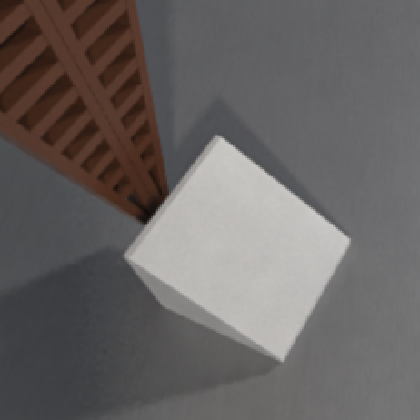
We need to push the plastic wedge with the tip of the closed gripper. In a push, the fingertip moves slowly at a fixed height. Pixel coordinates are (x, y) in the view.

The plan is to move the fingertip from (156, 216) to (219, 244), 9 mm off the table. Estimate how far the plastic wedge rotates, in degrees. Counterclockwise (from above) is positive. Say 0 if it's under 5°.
0
